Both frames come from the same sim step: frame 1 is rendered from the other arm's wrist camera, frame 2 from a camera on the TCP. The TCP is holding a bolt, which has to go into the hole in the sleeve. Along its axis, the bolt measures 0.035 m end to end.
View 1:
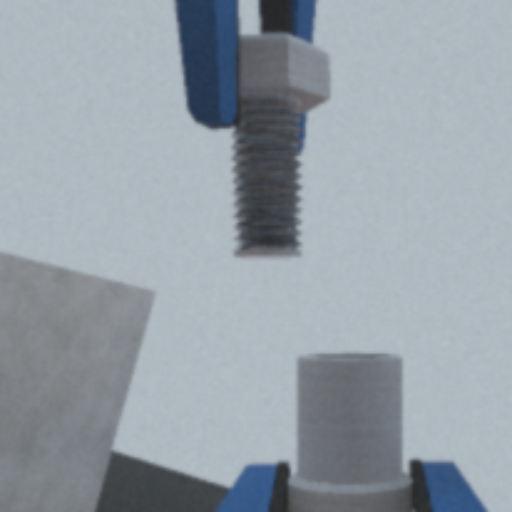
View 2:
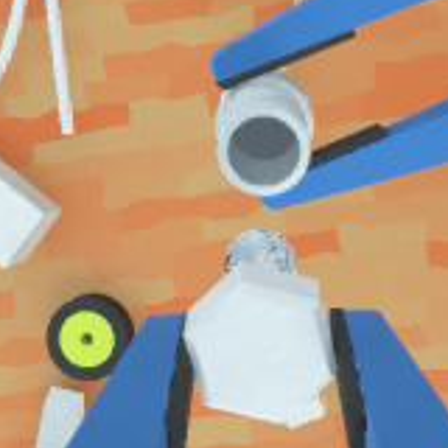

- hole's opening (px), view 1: x=349, y=355
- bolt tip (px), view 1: x=268, y=256
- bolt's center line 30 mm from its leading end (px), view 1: x=265, y=77
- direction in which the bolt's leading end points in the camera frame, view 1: [0.01, 1.00, 0.02]
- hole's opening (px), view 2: x=263, y=151
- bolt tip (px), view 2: x=260, y=260
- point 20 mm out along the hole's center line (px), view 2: x=263, y=183
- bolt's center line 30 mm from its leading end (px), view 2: x=261, y=342
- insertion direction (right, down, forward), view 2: [0.01, -0.25, 0.97]
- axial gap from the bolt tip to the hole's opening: 16.4 mm
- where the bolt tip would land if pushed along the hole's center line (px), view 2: x=260, y=227
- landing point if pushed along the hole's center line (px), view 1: x=268, y=354

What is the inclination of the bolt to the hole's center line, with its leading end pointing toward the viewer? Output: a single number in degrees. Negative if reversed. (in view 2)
0

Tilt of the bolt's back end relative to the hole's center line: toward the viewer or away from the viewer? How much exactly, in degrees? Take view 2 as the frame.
0°

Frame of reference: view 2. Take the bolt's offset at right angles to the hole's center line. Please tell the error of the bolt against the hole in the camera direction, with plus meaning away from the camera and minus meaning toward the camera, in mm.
+14.6 mm

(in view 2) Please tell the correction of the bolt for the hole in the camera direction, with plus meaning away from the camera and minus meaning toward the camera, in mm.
-14.6 mm

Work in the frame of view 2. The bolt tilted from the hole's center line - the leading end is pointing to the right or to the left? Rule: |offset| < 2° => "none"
none

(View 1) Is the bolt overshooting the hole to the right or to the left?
left

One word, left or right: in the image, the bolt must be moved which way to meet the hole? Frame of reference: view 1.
right
